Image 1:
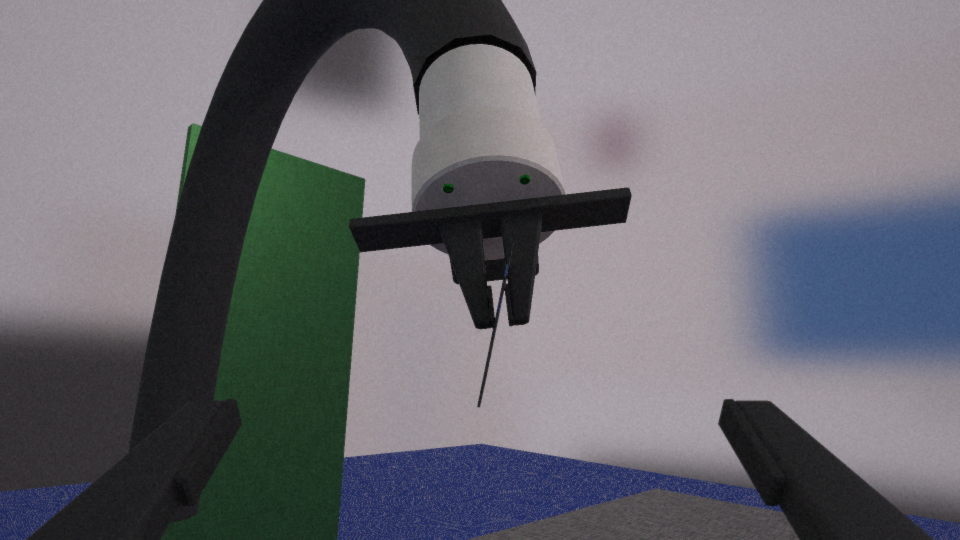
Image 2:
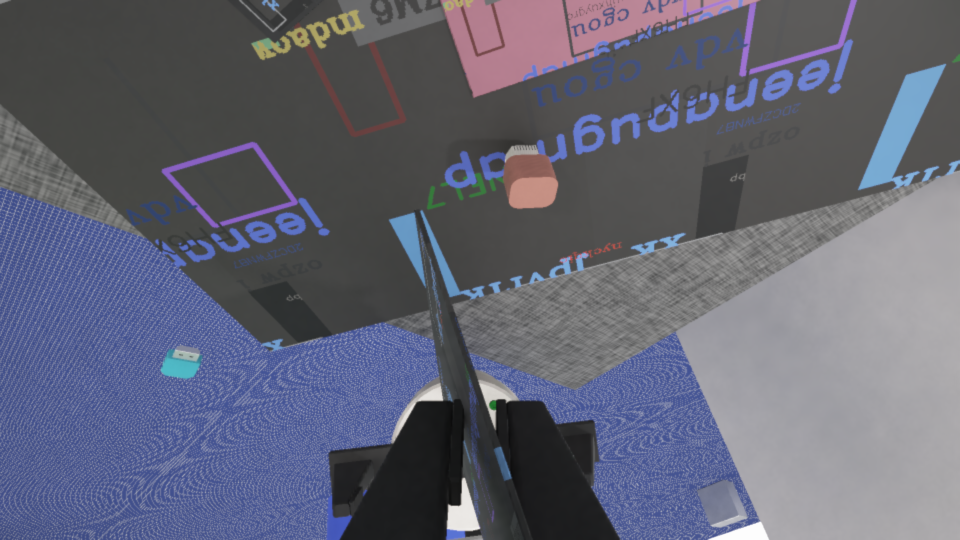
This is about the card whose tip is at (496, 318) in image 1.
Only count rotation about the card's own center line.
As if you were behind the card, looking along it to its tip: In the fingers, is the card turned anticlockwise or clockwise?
Anticlockwise
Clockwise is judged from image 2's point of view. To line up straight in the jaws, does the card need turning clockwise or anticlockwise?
Clockwise
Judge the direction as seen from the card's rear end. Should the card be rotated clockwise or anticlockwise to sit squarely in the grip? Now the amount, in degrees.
Clockwise, 18°
